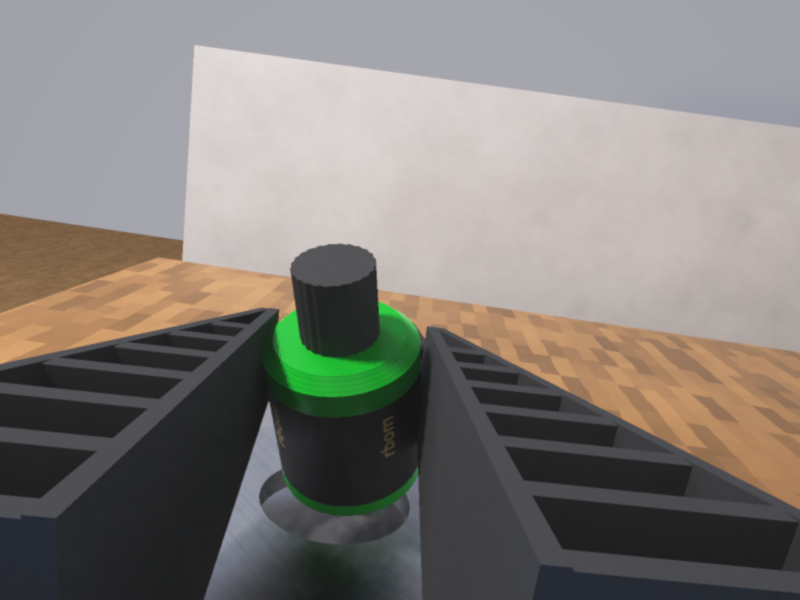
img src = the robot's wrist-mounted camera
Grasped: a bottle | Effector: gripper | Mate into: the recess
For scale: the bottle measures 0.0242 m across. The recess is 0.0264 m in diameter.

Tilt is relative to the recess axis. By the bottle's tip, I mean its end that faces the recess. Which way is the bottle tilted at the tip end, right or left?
Right
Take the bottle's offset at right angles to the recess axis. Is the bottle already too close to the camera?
No
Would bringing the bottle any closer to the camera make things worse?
No
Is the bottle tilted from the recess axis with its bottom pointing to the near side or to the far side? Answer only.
far side
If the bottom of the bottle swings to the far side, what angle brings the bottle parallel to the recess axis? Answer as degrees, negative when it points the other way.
-20
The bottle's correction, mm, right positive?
-2.4 mm
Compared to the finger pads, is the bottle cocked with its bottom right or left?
right
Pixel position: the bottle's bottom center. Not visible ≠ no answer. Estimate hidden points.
(353, 466)
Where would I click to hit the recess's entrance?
(335, 497)
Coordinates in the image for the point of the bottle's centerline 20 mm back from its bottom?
(344, 379)
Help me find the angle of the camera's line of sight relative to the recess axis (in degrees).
59
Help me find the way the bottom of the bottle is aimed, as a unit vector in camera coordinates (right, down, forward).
[0.03, 0.84, 0.55]
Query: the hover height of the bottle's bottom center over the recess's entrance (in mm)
5.5
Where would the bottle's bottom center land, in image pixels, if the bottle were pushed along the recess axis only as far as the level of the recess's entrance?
(349, 494)
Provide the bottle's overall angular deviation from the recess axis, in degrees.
22
